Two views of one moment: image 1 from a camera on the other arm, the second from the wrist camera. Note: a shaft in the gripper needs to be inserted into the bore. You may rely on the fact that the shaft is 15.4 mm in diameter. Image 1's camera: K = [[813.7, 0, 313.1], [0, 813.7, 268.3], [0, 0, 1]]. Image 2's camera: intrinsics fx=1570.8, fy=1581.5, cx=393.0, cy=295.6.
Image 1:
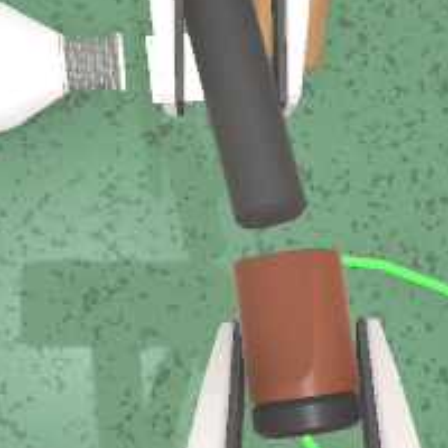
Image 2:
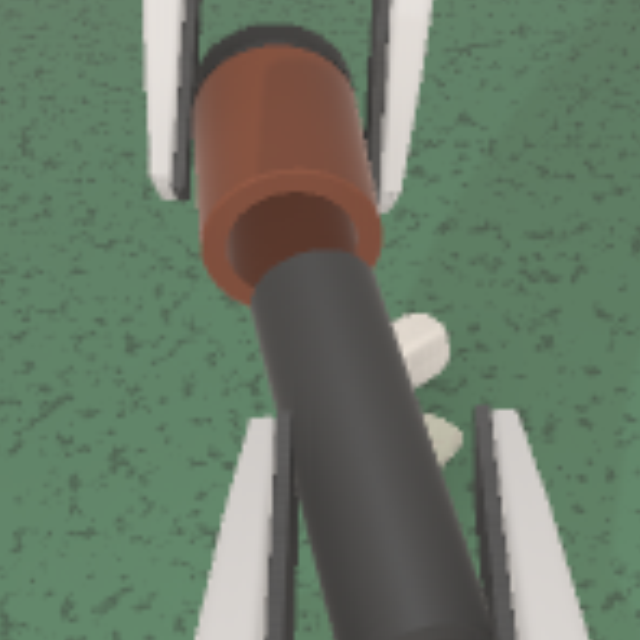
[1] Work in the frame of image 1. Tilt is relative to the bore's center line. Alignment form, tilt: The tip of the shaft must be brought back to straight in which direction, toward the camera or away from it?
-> The tip must be brought back 3.7° away from the camera.
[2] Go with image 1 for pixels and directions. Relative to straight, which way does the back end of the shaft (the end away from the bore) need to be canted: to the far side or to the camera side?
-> Camera side
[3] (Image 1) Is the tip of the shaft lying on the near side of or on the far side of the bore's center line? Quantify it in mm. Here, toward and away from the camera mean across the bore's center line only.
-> 0 mm
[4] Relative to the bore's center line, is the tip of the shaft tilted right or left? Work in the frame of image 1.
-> right
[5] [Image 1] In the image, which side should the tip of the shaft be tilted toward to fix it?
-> Left
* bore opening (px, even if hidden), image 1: (286, 258)
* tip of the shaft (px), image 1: (272, 218)
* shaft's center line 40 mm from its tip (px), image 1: (226, 41)
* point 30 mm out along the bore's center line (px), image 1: (267, 115)
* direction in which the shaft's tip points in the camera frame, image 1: [0.25, 0.95, -0.16]
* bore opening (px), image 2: (292, 245)
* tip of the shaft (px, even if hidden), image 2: (312, 291)
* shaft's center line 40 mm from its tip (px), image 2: (393, 564)
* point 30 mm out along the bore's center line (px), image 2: (315, 419)
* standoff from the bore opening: 8 mm
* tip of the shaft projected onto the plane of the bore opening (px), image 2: (306, 247)
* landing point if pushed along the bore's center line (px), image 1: (278, 259)
